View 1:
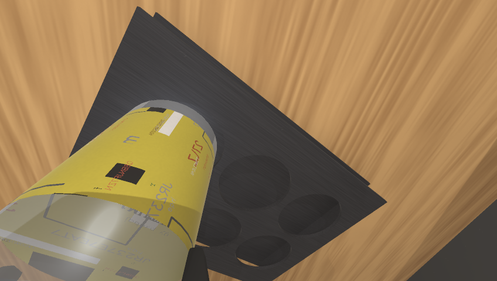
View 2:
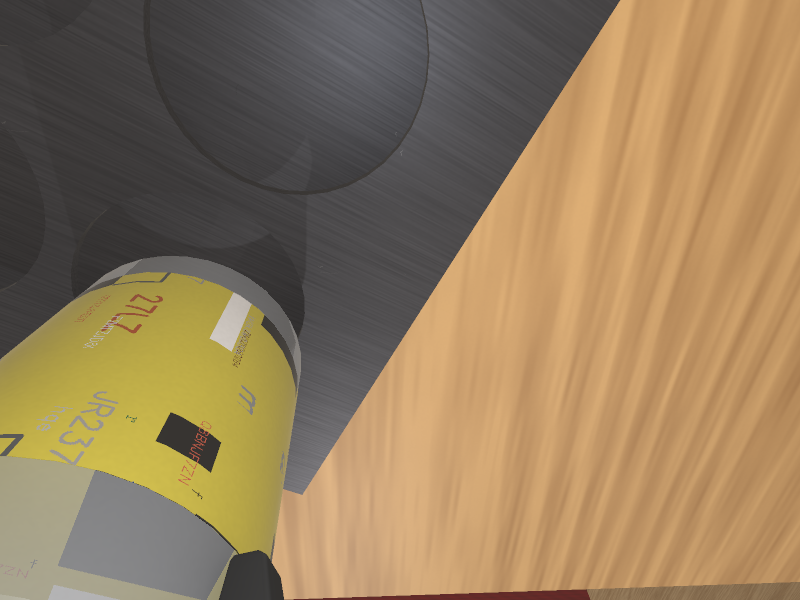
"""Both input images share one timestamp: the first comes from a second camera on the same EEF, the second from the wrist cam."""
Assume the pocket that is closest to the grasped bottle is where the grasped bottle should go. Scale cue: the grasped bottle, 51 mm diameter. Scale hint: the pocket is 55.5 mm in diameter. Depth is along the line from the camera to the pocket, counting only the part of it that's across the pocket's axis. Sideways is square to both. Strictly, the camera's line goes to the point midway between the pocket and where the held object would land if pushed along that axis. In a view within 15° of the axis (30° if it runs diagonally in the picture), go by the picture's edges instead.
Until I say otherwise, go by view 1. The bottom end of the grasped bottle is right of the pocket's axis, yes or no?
no
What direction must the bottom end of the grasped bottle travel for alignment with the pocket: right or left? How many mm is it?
right, 5.1 mm
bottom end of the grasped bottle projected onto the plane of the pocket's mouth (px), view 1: [178, 131]
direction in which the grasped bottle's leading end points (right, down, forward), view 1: [-0.01, -0.53, 0.85]
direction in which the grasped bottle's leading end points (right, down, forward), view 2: [-0.10, -0.41, 0.91]
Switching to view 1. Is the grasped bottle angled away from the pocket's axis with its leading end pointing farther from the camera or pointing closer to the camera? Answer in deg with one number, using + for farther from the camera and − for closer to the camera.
-5
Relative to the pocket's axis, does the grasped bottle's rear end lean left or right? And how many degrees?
0°
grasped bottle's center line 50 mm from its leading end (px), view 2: [90, 537]
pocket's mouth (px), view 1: [181, 143]
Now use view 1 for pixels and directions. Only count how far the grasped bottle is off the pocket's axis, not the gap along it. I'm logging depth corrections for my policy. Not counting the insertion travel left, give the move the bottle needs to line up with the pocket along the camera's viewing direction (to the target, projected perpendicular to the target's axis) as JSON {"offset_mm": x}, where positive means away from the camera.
{"offset_mm": 6.3}
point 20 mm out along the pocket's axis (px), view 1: [172, 160]
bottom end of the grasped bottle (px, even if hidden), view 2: [191, 356]
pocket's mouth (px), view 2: [191, 302]
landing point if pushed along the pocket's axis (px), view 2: [206, 328]
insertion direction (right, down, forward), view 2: [-0.06, -0.47, 0.88]
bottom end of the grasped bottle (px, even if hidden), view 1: [172, 141]
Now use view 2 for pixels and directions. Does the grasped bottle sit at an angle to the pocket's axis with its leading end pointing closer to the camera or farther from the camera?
farther
